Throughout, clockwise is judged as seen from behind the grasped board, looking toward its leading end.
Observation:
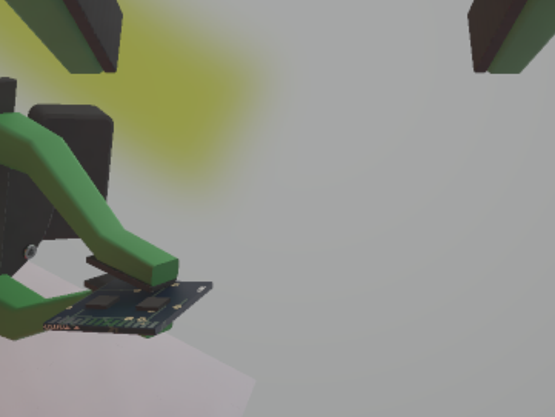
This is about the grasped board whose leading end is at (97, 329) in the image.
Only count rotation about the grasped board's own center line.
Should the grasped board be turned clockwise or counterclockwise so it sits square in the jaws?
counterclockwise

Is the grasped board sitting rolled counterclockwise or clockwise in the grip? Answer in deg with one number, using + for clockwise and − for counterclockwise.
12
